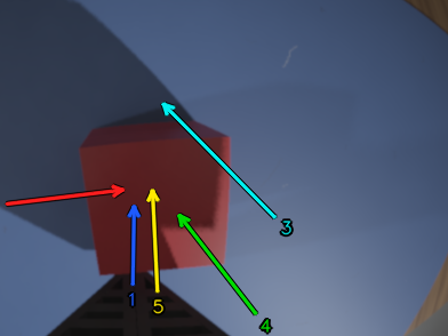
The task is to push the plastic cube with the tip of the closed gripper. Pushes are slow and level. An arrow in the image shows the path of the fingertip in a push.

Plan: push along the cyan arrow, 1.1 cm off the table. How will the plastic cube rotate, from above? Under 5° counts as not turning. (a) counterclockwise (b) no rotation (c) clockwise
a
